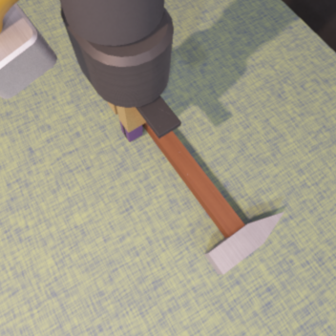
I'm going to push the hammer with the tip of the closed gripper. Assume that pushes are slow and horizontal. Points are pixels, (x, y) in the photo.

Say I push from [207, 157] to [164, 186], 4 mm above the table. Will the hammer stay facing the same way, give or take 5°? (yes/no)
no
